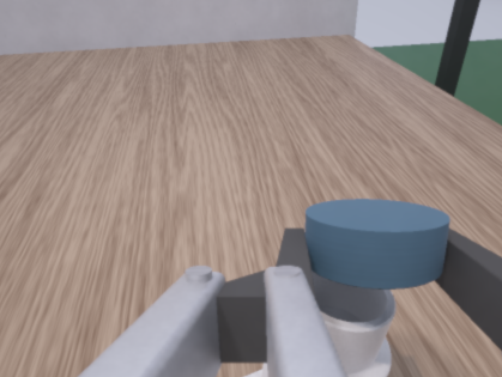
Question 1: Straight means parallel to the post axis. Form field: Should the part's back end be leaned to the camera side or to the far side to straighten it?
The back end should be leaned 13° to the camera side.
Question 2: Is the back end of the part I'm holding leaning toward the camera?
No.
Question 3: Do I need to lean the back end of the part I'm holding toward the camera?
Yes.
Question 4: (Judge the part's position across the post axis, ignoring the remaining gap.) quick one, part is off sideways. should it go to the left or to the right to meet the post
to the left
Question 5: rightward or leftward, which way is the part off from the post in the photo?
rightward
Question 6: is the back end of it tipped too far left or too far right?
left
